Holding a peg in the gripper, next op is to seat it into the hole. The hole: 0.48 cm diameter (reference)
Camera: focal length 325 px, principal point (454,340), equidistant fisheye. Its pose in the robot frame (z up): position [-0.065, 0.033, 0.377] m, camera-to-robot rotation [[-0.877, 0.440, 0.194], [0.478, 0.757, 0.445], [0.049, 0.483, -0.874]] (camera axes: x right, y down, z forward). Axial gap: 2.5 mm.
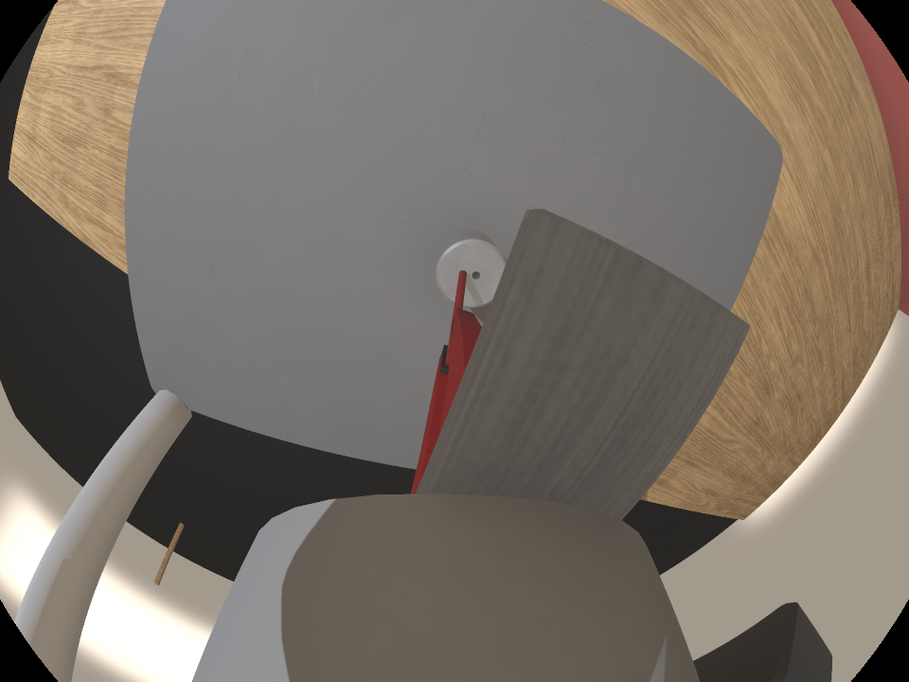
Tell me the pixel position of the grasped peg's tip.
(462,273)

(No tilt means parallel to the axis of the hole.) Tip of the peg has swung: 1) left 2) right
2

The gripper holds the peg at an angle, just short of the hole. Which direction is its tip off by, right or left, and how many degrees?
Right, 12 degrees

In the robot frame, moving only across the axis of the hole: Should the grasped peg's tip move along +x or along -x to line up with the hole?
-x

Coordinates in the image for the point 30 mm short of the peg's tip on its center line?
(458,305)

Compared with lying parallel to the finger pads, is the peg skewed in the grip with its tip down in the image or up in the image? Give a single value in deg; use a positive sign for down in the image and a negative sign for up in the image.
-21

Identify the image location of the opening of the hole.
(476,275)

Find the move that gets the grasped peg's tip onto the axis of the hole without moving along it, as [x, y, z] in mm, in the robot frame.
[-5.8, 5.4, 0.0]

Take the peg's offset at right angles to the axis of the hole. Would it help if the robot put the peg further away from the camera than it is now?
Yes

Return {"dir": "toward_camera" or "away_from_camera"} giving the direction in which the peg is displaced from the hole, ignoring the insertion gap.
{"dir": "toward_camera"}

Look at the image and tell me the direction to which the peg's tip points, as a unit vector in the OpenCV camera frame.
[0.09, -0.68, 0.73]

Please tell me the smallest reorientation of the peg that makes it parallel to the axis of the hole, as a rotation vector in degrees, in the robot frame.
[9, -14, 0]

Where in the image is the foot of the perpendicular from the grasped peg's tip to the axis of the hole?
(476,276)

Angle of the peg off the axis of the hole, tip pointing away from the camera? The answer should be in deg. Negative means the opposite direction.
-11

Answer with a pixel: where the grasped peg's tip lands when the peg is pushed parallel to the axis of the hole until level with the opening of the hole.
(462,272)

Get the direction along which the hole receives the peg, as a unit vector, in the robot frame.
[0.00, 0.00, -1.00]

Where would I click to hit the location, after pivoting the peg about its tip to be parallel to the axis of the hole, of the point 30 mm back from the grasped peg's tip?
(467,292)
